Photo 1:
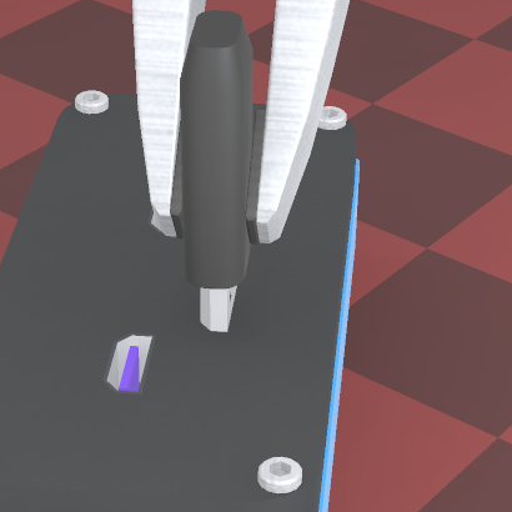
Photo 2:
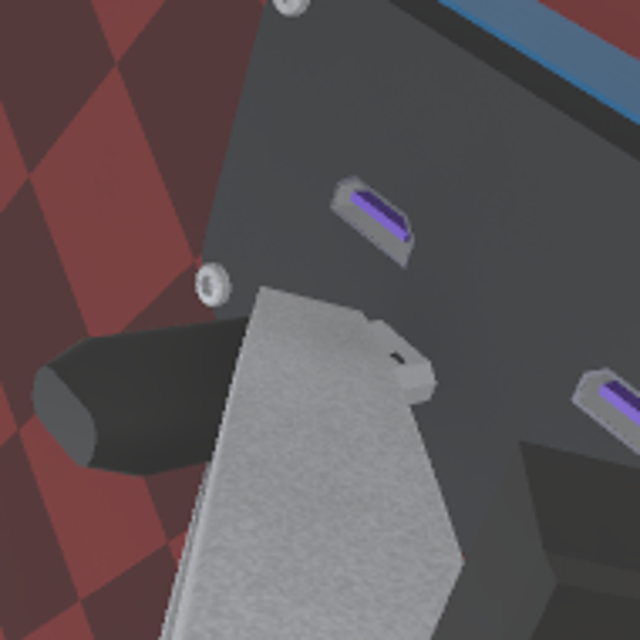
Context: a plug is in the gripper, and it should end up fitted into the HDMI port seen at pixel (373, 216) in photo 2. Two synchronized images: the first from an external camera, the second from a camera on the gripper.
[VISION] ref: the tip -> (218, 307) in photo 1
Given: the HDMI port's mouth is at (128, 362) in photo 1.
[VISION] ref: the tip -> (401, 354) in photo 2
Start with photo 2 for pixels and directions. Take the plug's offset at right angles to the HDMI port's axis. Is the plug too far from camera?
No

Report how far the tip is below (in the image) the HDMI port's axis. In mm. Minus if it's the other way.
18.2

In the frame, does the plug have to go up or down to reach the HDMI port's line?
It has to go up in the frame.

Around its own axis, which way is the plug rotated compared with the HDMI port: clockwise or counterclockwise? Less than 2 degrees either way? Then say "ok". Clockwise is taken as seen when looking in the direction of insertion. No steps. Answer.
ok

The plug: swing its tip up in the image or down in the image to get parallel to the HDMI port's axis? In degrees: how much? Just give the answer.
Up, 1 degree
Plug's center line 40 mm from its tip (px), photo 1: (216, 84)
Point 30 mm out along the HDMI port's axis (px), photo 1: (123, 195)
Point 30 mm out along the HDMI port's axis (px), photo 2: (184, 234)
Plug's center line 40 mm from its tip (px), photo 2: (137, 402)
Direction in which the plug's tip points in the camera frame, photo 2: [0.71, -0.15, 0.69]
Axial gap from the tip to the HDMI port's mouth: 2.1 mm
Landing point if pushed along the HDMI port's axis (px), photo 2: (412, 352)
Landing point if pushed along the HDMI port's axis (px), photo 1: (218, 317)
